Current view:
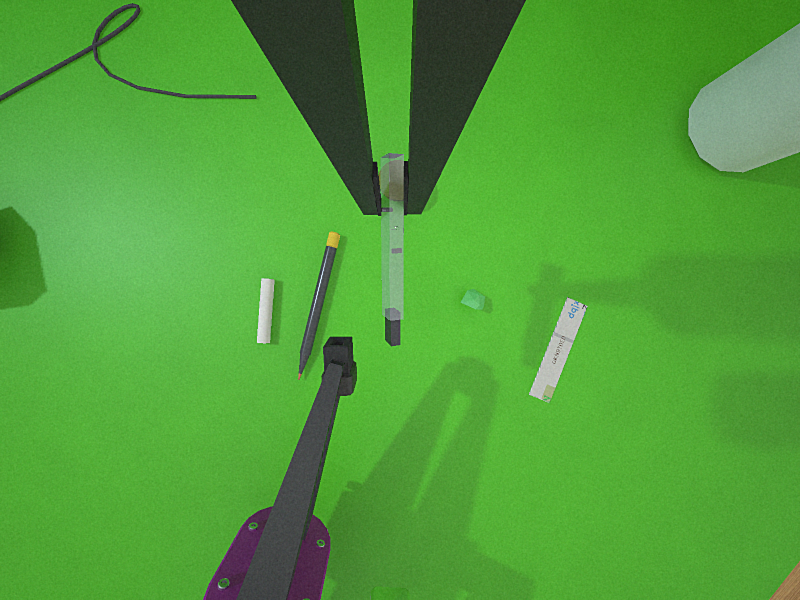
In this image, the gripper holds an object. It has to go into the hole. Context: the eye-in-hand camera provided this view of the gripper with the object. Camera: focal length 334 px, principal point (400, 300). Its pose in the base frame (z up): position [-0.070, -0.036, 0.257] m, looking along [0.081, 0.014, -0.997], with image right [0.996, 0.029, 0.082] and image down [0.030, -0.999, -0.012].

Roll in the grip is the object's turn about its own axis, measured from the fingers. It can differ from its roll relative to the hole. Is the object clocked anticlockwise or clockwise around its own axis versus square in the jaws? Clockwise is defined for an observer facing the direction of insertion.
anticlockwise

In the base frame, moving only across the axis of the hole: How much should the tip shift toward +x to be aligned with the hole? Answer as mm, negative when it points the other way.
-25.2

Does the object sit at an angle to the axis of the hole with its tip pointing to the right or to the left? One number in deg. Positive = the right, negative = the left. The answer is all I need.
0

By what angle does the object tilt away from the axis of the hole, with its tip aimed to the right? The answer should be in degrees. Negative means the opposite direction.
0

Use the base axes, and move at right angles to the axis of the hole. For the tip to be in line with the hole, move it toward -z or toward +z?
-z

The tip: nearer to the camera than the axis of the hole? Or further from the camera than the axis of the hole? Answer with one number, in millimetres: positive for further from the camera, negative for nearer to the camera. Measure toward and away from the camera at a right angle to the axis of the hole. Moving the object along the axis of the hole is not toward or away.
-13.3

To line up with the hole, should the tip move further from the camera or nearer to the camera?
further

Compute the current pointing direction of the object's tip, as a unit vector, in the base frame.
[0.05, -0.97, -0.24]

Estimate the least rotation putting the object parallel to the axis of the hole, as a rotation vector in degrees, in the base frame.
[-1, 0, 0]

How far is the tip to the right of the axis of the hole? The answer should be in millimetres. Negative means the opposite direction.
24.7

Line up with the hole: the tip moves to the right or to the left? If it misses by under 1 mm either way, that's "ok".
left

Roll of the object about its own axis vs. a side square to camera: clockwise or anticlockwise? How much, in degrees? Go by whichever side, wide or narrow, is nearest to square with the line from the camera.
anticlockwise, 21°

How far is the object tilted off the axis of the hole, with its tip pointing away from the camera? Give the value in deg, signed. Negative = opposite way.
1

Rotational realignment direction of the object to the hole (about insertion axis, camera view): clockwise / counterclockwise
clockwise

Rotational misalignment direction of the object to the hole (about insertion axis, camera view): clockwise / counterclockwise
counterclockwise

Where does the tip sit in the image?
(392, 342)

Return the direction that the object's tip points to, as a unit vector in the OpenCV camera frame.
[0.00, 0.97, 0.23]

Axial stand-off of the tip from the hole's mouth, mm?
2.7 mm

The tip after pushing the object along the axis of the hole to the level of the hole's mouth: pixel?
(392, 348)
